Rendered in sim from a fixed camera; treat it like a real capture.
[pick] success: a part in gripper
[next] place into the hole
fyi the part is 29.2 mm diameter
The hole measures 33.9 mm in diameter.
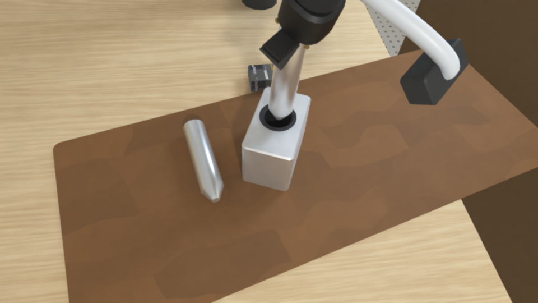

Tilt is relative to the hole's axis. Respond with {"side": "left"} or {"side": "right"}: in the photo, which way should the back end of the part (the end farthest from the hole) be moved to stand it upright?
{"side": "left"}
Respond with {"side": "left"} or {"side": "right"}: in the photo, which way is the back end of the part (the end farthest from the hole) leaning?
{"side": "right"}
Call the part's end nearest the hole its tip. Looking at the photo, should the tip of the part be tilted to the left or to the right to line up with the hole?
To the right.
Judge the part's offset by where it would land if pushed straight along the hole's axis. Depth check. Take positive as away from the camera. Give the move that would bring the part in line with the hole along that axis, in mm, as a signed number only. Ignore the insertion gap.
+5
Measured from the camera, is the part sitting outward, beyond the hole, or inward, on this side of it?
Inward
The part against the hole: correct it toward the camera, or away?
away
